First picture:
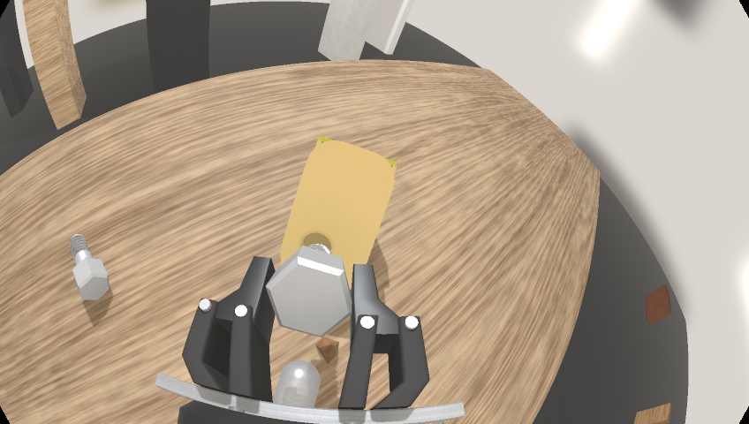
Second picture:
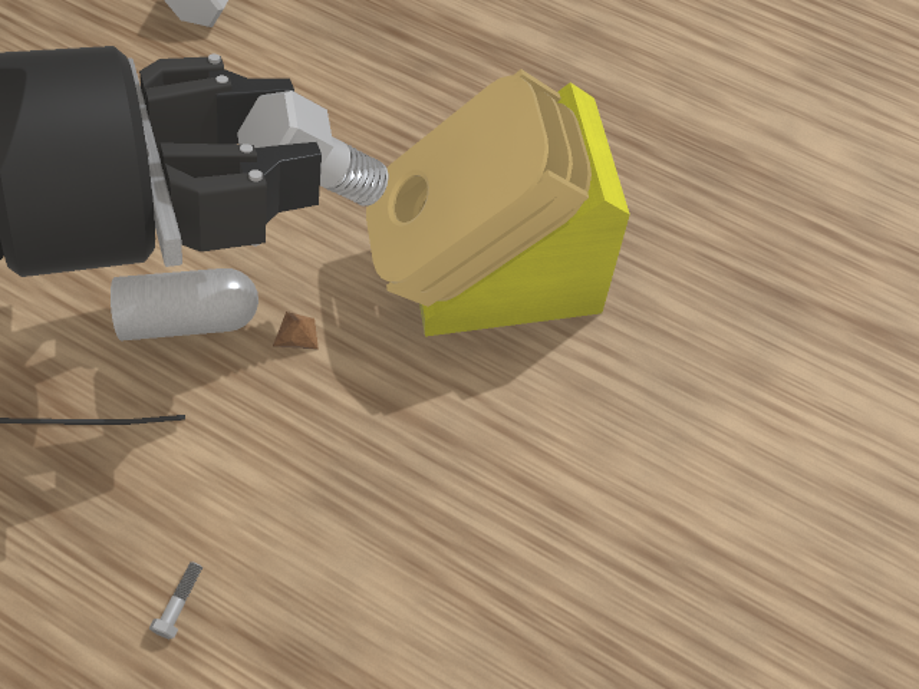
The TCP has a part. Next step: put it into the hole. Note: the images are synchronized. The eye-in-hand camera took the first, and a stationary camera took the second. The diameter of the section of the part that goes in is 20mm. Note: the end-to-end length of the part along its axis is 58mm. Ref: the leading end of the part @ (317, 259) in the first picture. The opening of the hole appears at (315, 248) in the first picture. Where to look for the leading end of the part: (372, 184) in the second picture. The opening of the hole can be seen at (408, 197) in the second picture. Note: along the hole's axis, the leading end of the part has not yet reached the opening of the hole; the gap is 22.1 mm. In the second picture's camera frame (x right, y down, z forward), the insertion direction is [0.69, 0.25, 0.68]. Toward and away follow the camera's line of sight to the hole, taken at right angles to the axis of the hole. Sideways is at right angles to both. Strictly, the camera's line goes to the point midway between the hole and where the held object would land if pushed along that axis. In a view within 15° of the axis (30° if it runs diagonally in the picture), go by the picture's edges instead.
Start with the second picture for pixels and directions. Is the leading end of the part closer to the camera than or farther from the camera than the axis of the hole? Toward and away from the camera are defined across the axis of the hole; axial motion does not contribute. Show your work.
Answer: The second picture: tip at (372, 184), hole at (408, 197)
The first picture: tip at (317, 259), hole at (315, 248)
Let g be the gap along the axis, d the offset away from the second picture's camera, and s the offset downward in the second picture
s ≈ 1.3 mm
In the second picture it looks 15.7 mm out along the axis: 0.79 g + 0.61 d = 15.7
In the first picture it looks 3.0 mm across the axis (right is positive): -0.71 d + 0.71 s = 3.0
Solving: g = 22.1 mm, d = -2.9 mm
So: closer
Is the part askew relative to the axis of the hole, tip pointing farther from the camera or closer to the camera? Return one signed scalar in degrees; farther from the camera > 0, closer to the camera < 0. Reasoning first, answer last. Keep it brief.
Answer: If it were straight, the part would be seen about 54° from end-on
It's seen about 51° from end-on
Its rear end leans 54 - 51 = 3° closer to the camera, so its tip points farther from the camera
So: 3
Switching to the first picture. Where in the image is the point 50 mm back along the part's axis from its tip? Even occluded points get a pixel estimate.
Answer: (311, 293)
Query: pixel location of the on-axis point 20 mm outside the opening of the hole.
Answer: (312, 258)
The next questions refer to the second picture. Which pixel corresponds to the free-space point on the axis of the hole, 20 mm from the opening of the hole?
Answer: (373, 181)
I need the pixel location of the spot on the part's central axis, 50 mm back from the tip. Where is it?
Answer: (280, 138)
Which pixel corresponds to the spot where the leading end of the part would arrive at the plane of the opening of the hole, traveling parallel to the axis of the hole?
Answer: (410, 202)
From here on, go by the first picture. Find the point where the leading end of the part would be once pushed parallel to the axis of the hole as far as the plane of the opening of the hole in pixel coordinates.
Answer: (320, 248)
